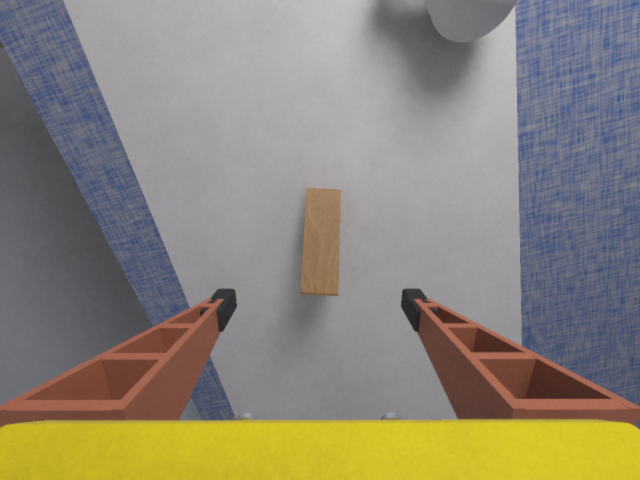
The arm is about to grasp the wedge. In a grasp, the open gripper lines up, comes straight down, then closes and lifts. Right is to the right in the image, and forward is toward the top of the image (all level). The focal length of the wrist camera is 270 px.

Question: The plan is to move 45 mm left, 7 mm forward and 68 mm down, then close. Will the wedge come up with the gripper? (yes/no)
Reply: no

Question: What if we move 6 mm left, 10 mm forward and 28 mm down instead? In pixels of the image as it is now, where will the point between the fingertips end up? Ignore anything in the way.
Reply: (310, 264)

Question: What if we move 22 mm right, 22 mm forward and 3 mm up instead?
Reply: (359, 263)

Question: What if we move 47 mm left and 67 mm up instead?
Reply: (179, 395)

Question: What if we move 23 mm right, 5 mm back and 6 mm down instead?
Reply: (357, 300)

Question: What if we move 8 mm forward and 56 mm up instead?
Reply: (318, 354)

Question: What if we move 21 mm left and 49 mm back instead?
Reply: (286, 368)

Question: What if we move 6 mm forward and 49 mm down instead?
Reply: (318, 258)
